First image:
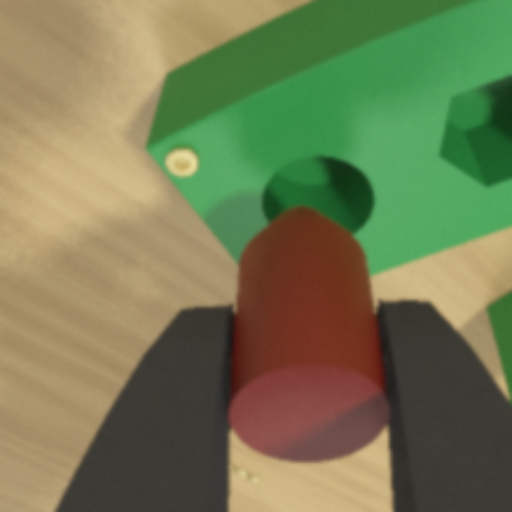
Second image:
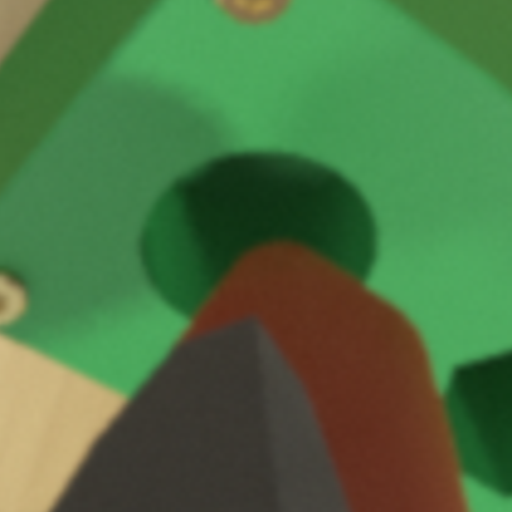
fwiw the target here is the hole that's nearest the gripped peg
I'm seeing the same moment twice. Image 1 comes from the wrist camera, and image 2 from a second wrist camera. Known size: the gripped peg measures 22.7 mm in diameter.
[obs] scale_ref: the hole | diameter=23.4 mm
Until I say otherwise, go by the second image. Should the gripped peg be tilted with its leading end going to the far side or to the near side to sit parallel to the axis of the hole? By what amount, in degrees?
1.2° to the near side
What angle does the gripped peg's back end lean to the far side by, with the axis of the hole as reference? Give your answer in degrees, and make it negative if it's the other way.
-1.2
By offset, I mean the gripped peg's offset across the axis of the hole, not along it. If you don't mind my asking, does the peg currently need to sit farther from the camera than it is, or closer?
farther
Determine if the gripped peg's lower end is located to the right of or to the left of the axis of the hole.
Right
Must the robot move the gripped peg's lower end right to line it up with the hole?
No
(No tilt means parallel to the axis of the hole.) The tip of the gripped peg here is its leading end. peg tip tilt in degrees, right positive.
-3.4
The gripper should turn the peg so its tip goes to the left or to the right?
So the tip goes to the right.
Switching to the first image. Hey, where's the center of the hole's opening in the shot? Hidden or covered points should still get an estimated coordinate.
(318, 202)
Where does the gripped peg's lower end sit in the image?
(301, 225)
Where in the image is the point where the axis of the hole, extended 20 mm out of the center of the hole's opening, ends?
(323, 269)
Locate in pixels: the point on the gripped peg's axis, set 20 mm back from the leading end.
(304, 295)
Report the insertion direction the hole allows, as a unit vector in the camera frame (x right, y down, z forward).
[0.02, -0.77, 0.63]
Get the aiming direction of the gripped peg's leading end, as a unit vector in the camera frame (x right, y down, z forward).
[0.03, -0.73, 0.68]
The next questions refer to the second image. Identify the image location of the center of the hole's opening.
(259, 248)
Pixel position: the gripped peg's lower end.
(278, 282)
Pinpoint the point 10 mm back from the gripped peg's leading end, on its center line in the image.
(291, 357)
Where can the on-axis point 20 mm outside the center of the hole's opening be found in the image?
(268, 392)
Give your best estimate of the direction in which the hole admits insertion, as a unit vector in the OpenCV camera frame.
[-0.02, -0.79, 0.61]
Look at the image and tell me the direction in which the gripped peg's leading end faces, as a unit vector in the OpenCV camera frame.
[-0.08, -0.77, 0.63]
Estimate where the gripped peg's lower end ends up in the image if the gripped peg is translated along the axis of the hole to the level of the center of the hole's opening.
(272, 208)
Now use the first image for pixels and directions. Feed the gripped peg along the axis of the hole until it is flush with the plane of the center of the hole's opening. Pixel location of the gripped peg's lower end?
(299, 190)
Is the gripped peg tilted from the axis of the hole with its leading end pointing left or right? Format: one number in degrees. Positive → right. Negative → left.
-0.4
